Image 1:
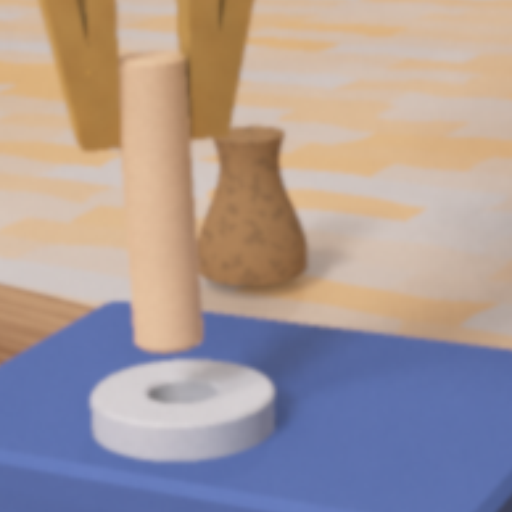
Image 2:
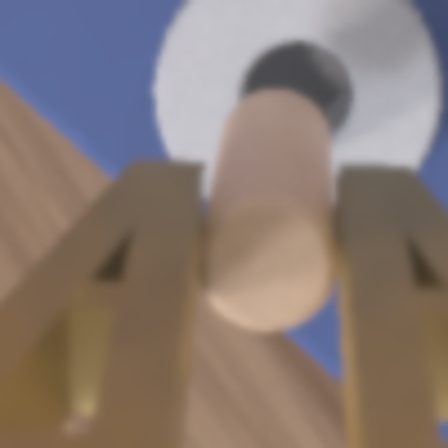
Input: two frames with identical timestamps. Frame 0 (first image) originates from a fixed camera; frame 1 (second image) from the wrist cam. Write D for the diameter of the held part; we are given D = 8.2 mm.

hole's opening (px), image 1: (182, 390)
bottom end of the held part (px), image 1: (169, 344)
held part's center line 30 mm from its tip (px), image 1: (151, 92)
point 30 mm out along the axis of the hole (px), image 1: (171, 148)
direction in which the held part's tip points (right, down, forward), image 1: [0.08, 0.94, 0.33]
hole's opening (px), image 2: (298, 96)
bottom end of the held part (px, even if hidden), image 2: (275, 141)
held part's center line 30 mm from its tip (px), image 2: (269, 246)
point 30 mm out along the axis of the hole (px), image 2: (303, 208)
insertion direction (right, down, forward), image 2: [0.00, -0.28, 0.96]
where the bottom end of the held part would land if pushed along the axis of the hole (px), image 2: (275, 119)
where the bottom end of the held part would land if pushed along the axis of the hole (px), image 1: (172, 397)

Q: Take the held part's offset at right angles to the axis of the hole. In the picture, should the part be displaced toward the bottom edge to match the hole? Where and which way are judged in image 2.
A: No

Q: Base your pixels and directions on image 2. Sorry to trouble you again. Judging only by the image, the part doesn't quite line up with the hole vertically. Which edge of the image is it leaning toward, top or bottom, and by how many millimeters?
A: Bottom, 1.8 mm

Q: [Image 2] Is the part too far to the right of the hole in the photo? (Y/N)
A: N

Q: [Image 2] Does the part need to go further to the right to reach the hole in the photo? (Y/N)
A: Y

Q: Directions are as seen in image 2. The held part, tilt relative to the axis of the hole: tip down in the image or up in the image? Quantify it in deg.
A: down, 2.8 degrees

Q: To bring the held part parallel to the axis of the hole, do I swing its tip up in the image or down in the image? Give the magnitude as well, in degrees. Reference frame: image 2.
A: up, 2.8 degrees

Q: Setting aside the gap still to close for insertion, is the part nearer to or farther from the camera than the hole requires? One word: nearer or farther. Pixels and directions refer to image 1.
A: nearer

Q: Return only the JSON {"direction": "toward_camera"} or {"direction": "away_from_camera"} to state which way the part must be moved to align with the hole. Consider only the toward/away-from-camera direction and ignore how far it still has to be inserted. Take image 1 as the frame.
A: {"direction": "away_from_camera"}

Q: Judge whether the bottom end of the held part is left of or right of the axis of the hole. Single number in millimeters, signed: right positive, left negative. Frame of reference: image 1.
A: -1.3

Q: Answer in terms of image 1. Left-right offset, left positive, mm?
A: 1.3 mm
